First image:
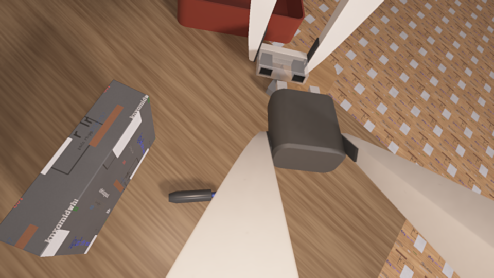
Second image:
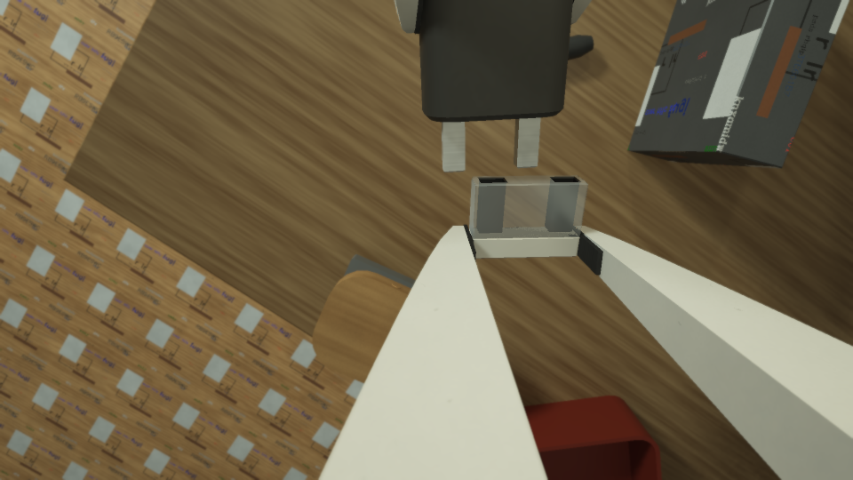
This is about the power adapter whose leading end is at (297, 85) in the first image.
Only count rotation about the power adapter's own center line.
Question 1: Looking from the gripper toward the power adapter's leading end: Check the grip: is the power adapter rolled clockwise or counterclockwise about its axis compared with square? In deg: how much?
clockwise, 10°

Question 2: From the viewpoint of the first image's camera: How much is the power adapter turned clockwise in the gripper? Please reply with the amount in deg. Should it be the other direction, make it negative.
+10

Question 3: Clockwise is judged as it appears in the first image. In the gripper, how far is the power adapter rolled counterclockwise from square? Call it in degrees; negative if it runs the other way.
-10
